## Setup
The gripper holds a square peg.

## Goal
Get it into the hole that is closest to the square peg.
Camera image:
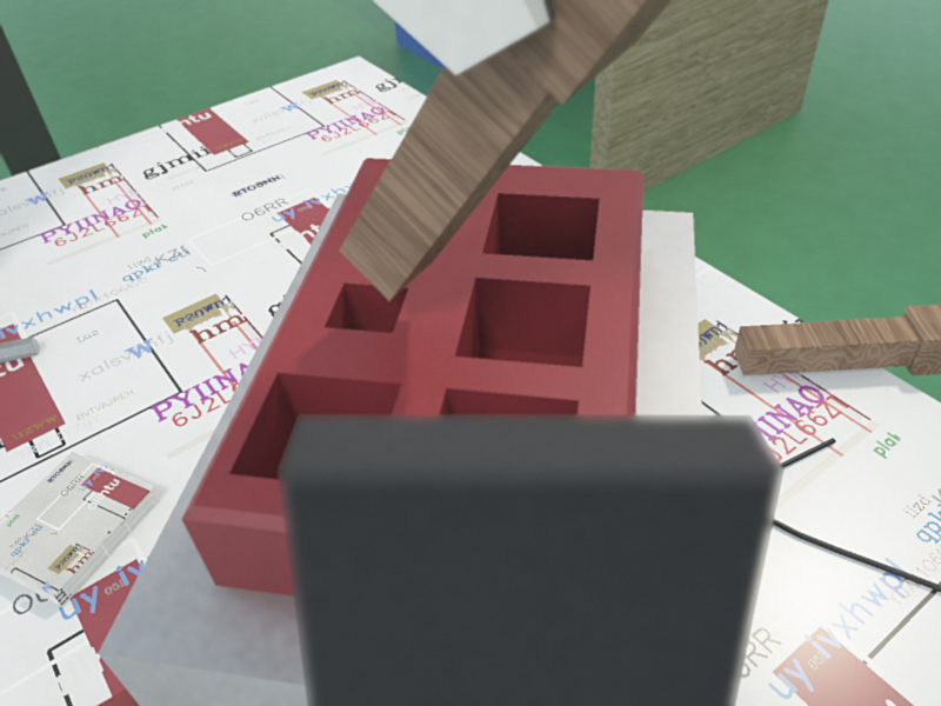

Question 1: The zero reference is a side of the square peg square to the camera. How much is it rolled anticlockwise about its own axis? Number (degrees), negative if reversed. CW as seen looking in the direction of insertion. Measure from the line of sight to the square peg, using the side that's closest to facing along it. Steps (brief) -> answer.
Across its tip, its midline runs from x=362, y=232 to x=411, y=281
Square to the camera, that would run from x=357, y=236 to x=415, y=276
So it's rolled about 13° clockwise
Answer: -13

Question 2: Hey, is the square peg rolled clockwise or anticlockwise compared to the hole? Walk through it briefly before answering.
Across its tip, its midline runs from x=362, y=232 to x=411, y=281
Matched to the hole, that would run from x=354, y=242 to x=418, y=271
So it's rolled about 25° clockwise
Answer: Clockwise

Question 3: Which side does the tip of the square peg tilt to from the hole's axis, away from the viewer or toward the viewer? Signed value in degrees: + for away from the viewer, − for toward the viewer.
27

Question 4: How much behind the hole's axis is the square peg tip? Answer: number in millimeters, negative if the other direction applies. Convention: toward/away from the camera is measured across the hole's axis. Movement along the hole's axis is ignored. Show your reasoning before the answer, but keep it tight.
Tip at x=386, y=256, hole at x=367, y=307
Gap along the axis ≈ 14.8 mm
Pushed straight in, it lands at x=394, y=310
Its miss has a component of 7.5 px toward the viewer
Scale that way ≈ 2.89 px/mm
Offset = 7.5 / 2.89 = 2.6 mm
Answer: -2.6

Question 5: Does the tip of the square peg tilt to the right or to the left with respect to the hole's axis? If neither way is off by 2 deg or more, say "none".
Left

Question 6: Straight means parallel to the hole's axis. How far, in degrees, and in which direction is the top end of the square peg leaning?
22° to the right
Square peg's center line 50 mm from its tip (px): x=488, y=107
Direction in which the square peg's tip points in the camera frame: [-0.41, 0.37, 0.84]
